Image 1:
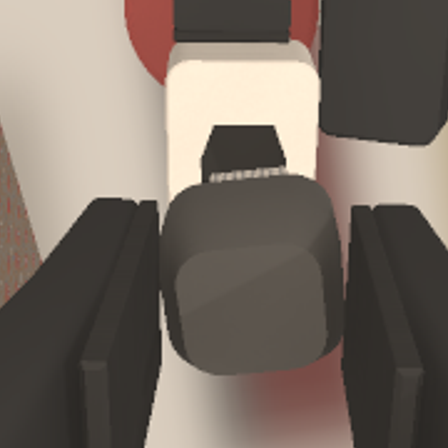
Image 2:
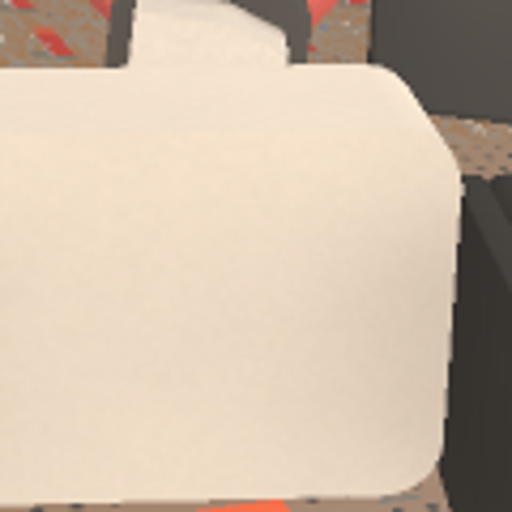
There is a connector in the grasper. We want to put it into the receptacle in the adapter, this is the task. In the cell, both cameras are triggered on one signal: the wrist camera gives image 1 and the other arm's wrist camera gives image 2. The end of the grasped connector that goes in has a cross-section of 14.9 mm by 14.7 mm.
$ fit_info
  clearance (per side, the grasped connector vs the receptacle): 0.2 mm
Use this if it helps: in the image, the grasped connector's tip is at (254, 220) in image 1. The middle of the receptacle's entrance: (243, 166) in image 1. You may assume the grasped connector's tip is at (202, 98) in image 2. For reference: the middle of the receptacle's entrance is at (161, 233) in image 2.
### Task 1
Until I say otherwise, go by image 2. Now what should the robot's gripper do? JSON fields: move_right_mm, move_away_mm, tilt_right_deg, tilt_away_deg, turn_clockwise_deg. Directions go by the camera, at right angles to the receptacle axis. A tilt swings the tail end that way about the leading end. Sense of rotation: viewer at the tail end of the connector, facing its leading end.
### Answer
{"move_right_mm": -5.3, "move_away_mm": -0.5, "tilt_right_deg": -4, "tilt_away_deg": -4, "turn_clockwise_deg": 7}
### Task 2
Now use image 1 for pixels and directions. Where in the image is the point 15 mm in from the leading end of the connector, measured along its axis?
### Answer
(253, 261)
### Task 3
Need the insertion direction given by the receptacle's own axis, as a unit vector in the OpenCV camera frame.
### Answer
[-0.04, -0.46, 0.89]
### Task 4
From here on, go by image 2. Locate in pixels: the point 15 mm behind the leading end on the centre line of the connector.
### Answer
(204, 65)
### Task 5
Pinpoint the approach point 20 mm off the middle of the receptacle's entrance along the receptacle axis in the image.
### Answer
(152, 151)
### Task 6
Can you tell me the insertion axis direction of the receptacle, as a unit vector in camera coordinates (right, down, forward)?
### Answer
[0.05, 0.39, -0.92]
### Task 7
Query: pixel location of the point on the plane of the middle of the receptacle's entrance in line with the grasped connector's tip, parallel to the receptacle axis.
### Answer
(232, 227)
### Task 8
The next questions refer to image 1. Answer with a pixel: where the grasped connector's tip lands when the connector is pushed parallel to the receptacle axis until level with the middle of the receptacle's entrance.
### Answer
(245, 138)
